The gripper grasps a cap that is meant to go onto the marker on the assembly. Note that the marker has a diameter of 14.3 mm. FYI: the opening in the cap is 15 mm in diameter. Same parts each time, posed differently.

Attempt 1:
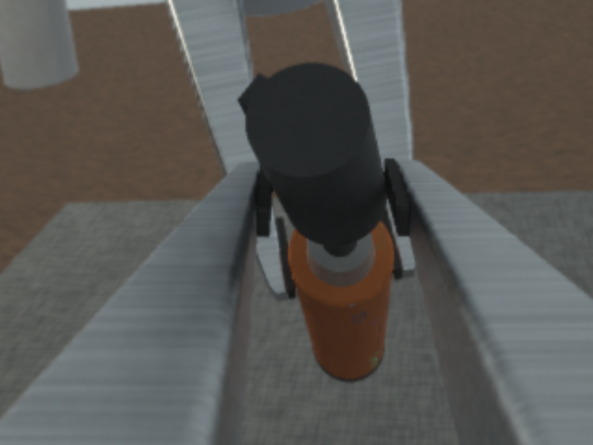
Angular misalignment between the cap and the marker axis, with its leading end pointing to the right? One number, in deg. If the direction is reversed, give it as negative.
6
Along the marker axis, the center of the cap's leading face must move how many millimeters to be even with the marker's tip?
24 mm

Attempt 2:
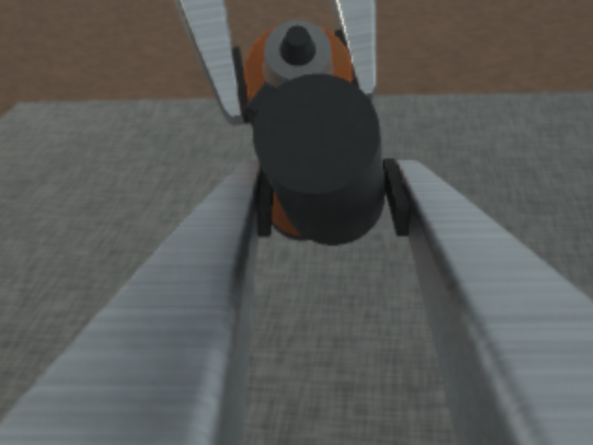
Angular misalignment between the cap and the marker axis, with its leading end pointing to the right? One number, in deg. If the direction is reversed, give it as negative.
6
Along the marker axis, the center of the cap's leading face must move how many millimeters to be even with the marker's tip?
3 mm

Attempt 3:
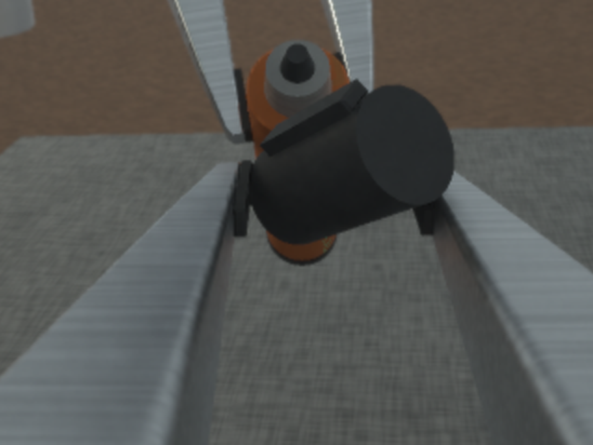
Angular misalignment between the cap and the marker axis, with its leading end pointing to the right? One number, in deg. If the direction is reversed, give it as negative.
-33
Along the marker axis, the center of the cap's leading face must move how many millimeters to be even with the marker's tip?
10 mm

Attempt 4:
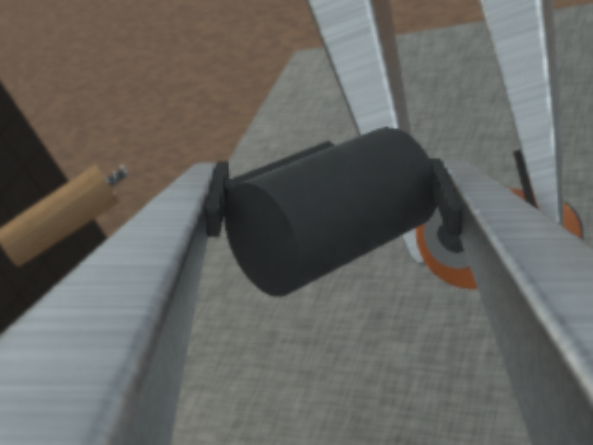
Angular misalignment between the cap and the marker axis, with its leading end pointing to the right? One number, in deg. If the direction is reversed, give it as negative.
26
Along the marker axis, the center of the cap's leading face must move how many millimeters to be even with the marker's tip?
Unclear from nearly end-on: roughly 10 to 28 mm. A side view would settle it.

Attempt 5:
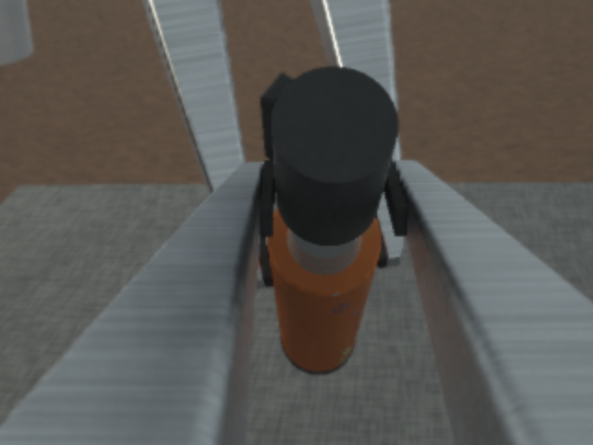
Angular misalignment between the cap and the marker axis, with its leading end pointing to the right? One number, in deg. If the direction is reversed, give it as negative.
-1
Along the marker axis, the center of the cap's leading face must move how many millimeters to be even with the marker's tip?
10 mm

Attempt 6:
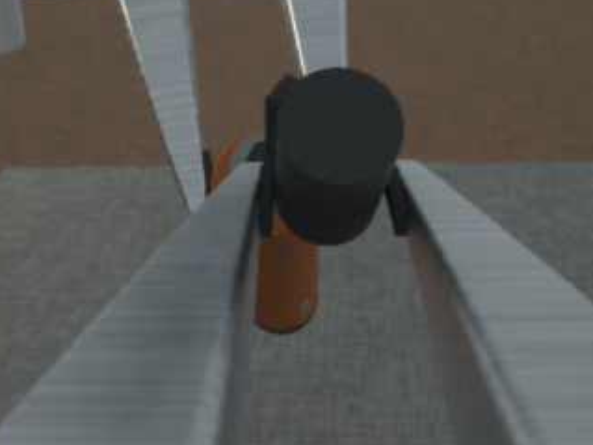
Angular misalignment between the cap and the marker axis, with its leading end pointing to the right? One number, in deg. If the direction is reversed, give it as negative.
-3
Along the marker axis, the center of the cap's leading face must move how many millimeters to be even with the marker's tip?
9 mm

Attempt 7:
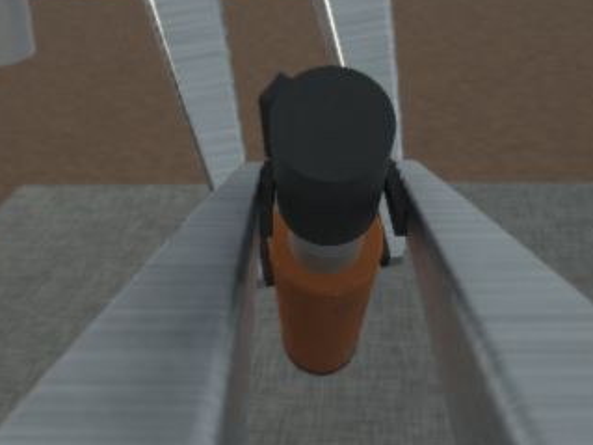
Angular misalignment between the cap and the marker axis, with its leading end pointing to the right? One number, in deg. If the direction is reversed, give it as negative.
0
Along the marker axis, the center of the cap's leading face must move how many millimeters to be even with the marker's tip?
8 mm

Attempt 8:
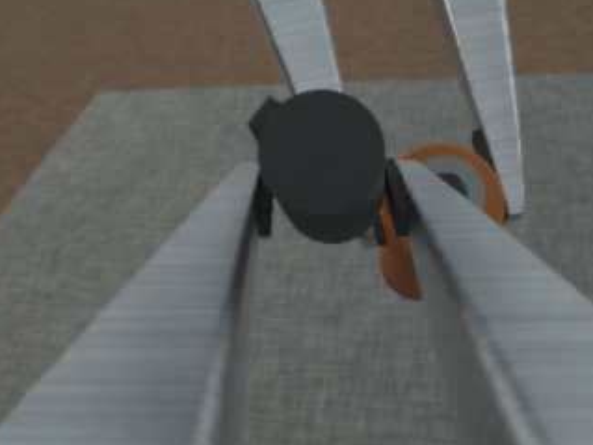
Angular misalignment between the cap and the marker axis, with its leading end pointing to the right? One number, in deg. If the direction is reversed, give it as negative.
0
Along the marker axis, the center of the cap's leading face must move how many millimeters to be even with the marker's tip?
Unclear from nearly end-on: roughly 0 to 3 mm. A side view would settle it.
